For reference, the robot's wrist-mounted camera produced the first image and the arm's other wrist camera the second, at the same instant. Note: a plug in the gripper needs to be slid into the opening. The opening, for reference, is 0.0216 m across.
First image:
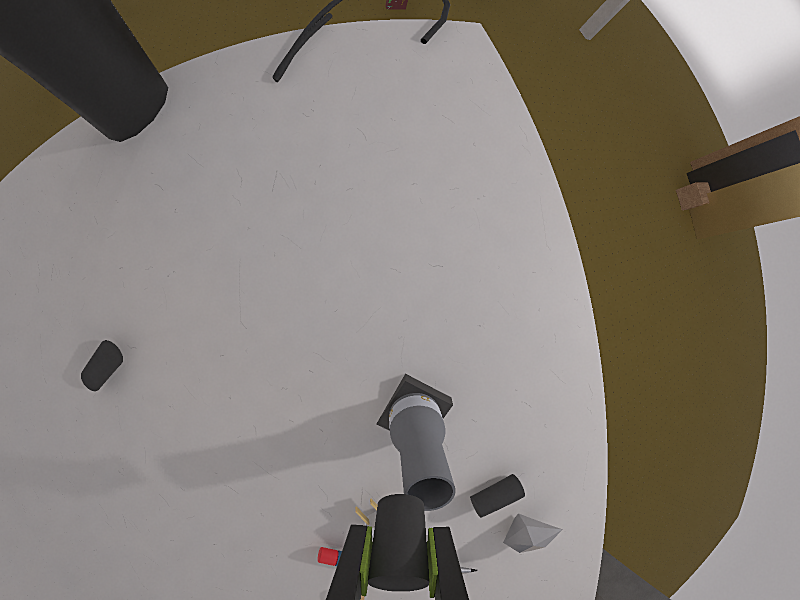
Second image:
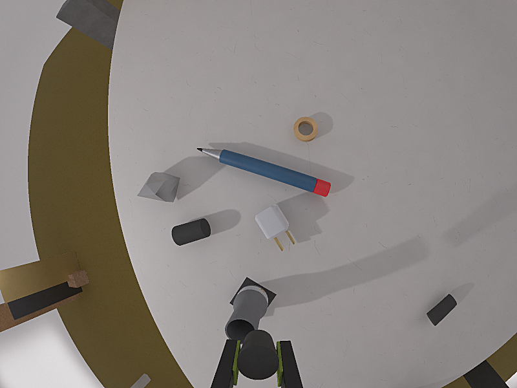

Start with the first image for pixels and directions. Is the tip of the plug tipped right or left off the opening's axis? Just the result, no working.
right

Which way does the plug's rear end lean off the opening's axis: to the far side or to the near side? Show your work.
If it were straight, the plug would be seen about 47° from end-on
It's seen about 59° from end-on
Its rear end leans 59 - 47 = 12° to the far side, so its tip points to the near side
Answer: far side

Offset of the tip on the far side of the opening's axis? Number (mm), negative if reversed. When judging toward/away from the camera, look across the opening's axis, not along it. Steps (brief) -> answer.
The first image: tip at (400, 505), opening at (430, 494)
The second image: tip at (258, 342), opening at (240, 331)
Let g be the gap along the axis, d the offset away from the first image's camera, and s the offset to the right in the first image
s ≈ -13.7 mm
In the first image it looks 2.9 mm out along the axis: 0.71 g + 0.7 d + 0.04 s = 2.9
In the second image it looks 3.6 mm out along the axis: 0.5 g - 0.79 d + 0.36 s = 3.6
Solving: g = 9.5 mm, d = -4.8 mm
Answer: -4.8

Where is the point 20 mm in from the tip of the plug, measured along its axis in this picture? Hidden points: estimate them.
(399, 545)

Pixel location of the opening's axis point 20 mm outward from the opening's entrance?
(436, 525)

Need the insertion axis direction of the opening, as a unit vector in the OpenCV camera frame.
[-0.05, -0.16, 0.99]

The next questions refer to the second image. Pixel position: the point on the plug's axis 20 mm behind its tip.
(258, 352)

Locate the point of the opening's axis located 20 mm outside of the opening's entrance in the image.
(235, 344)

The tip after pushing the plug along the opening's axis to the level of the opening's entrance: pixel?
(259, 336)

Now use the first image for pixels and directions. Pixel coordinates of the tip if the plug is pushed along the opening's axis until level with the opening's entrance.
(399, 491)
